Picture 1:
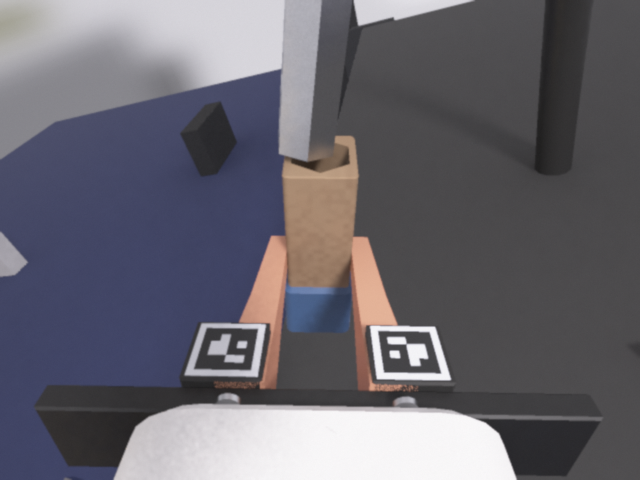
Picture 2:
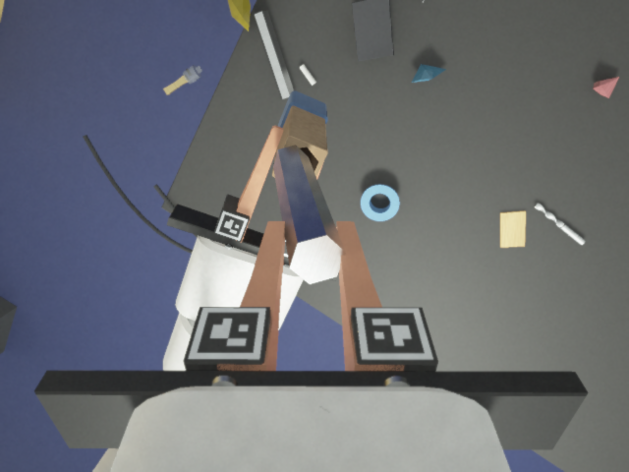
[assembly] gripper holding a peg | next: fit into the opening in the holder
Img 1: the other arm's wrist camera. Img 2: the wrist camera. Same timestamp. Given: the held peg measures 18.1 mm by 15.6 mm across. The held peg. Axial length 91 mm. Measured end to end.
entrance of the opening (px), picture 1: (320, 154)
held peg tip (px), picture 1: (304, 149)
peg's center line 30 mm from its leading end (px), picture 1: (314, 38)
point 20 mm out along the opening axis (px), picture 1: (321, 89)
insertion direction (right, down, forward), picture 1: [0.00, 0.74, 0.68]
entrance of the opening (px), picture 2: (299, 164)
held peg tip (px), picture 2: (290, 162)
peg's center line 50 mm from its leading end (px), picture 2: (302, 204)
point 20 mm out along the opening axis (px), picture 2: (298, 182)
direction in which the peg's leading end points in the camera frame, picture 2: [-0.13, -0.49, 0.86]
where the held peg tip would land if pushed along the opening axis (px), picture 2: (290, 160)
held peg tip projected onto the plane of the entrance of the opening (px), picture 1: (305, 154)

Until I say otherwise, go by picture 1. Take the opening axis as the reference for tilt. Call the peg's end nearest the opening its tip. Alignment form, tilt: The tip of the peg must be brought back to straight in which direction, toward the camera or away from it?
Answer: The tip must be brought back 8° away from the camera.

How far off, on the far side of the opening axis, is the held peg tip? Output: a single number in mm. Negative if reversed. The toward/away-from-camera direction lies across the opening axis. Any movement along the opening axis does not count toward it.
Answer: 0.3

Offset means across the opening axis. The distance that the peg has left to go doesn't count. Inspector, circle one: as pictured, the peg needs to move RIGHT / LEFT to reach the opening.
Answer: Right

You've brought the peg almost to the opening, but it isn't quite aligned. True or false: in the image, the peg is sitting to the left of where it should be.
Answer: True

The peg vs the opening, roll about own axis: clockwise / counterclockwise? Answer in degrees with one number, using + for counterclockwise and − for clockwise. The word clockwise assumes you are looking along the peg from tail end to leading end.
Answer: 6

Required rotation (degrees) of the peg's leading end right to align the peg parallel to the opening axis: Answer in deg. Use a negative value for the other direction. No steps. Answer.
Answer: 5

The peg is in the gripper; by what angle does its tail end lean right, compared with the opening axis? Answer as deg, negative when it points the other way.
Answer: 5

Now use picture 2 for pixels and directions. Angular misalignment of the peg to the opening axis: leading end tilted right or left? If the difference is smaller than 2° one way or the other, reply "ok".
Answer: left

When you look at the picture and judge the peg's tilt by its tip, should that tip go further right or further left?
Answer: The tip should go further right.
